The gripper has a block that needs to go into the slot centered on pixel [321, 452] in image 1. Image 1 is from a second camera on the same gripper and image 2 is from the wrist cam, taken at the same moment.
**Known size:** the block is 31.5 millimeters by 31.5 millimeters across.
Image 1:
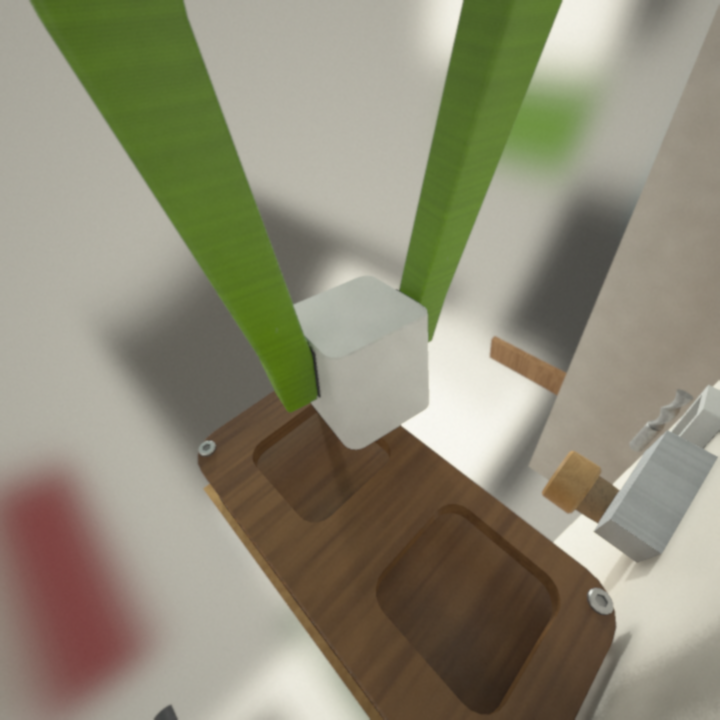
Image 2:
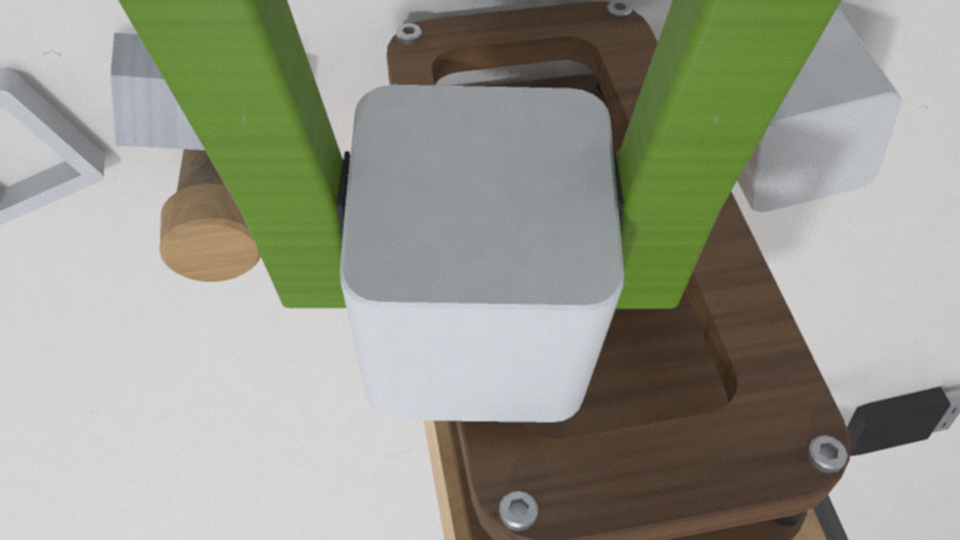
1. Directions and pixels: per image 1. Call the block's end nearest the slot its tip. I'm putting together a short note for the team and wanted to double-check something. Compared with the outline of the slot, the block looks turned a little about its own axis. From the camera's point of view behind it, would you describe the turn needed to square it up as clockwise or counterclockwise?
Counterclockwise

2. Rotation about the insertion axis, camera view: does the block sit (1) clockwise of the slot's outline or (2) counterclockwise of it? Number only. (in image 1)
1

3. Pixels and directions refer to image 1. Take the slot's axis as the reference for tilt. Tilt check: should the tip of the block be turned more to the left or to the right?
left

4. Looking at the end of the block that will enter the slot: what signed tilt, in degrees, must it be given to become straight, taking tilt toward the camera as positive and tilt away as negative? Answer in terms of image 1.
-6.3°

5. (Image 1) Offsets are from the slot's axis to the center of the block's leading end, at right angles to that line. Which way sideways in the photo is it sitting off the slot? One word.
right

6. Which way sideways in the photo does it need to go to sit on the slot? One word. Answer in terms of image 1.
left

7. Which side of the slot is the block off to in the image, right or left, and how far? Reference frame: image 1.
Right, 17 mm

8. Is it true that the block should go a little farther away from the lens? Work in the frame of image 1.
No

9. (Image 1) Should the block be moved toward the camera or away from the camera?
toward the camera
